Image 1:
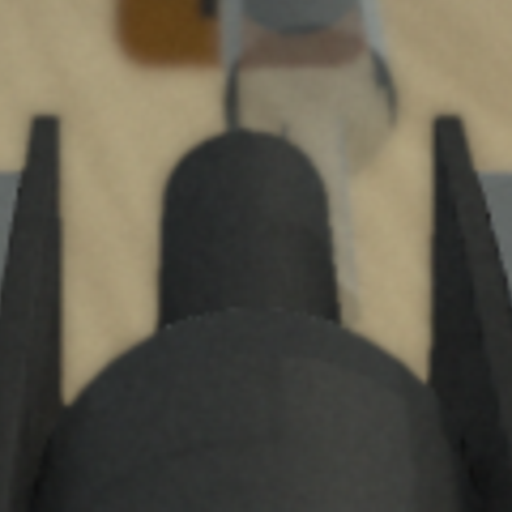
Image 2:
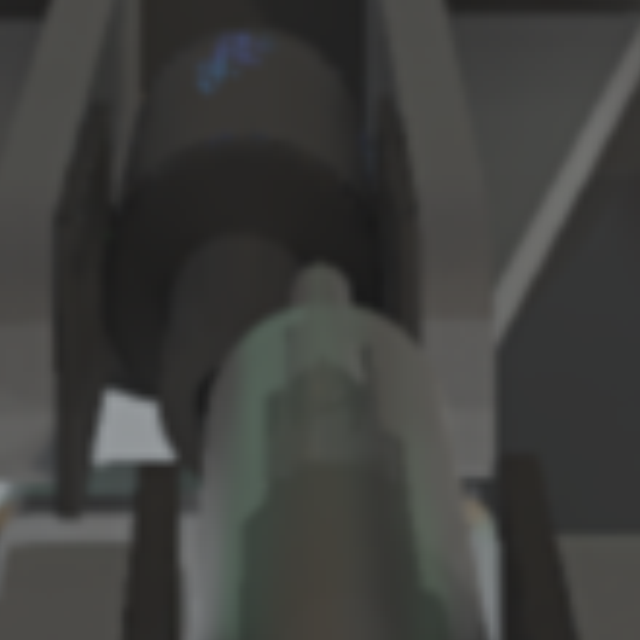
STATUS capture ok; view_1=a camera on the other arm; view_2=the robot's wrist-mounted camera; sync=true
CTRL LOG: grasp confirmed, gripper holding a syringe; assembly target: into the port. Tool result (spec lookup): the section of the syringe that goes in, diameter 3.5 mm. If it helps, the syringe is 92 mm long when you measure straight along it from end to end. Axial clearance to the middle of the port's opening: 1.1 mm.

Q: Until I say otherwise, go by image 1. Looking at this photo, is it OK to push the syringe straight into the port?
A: Not yet. Move the syringe 3.8 mm left and 6.3 mm towards the camera. Then guide it straight in.
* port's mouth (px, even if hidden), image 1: (244, 208)
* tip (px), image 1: (331, 311)
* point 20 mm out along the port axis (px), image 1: (237, 32)
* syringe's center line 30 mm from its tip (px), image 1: (304, 48)
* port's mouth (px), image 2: (236, 407)
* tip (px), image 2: (320, 293)
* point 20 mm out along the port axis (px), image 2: (230, 541)
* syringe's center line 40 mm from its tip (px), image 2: (335, 571)
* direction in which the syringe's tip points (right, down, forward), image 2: [0.00, 0.00, 1.00]
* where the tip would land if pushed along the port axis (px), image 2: (320, 287)
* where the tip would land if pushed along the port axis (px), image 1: (333, 324)
